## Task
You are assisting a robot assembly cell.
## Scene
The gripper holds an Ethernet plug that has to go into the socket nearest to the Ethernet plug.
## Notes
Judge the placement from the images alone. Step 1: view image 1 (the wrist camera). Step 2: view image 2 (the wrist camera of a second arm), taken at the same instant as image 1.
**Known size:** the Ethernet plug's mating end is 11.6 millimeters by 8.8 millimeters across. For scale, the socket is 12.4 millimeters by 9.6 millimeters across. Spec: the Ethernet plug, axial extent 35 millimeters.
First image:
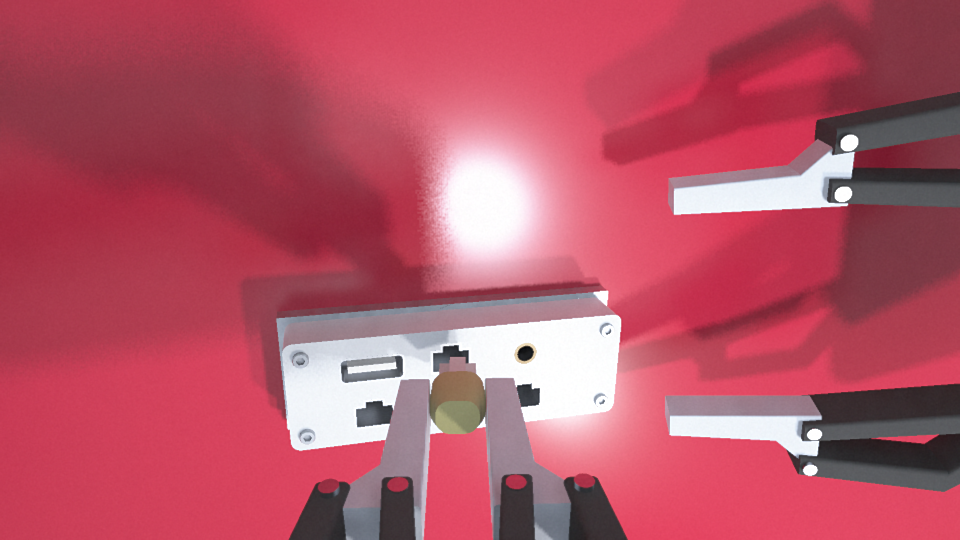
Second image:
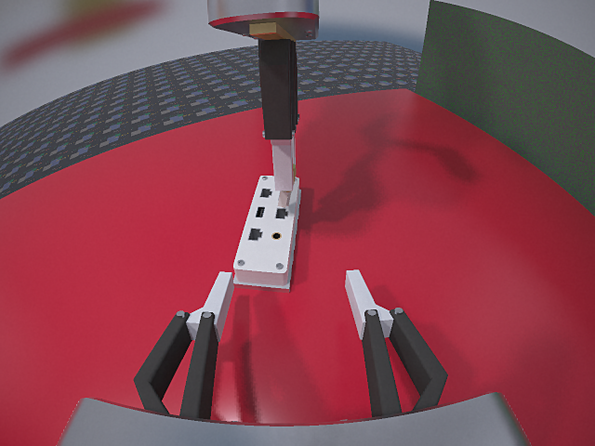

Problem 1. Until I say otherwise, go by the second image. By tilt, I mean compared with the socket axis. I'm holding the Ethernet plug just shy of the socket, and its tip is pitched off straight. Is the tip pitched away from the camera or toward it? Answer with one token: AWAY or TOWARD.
TOWARD
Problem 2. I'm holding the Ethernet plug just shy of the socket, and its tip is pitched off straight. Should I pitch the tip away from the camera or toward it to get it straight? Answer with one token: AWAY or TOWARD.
AWAY
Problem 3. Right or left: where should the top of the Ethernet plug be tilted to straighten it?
left
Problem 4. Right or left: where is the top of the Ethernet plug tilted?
right
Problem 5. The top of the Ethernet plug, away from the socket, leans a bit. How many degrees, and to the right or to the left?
11° to the right
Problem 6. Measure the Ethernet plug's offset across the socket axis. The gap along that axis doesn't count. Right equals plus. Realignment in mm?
-1.5 mm
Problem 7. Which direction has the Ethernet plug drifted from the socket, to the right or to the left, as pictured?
It has drifted to the right.
